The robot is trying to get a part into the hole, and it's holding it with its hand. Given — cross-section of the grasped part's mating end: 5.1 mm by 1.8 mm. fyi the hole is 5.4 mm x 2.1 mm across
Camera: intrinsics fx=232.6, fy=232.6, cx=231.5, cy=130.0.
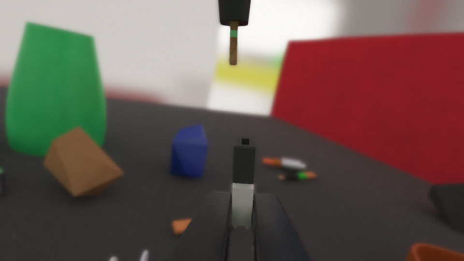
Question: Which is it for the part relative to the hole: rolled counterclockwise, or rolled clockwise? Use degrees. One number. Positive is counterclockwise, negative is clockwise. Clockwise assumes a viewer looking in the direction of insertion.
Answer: 3

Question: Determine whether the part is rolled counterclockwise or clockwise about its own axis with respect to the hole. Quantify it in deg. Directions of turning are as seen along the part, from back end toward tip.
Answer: Counterclockwise, 3°

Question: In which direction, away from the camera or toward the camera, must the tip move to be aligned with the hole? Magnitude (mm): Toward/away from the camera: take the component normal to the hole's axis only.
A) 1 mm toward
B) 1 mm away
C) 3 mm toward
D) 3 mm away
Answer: D

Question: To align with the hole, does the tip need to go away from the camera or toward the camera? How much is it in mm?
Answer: Away, 3 mm

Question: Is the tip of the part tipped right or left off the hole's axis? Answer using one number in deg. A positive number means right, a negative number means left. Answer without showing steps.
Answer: 0

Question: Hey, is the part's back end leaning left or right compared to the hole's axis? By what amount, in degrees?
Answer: 0°

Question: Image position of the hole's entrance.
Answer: [245, 141]

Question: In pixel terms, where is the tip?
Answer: [233, 65]

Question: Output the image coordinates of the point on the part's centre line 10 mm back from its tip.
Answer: [234, 18]

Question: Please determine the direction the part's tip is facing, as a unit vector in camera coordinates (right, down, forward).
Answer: [-0.02, 0.97, 0.25]

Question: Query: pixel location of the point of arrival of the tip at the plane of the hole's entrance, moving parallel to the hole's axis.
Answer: [231, 144]
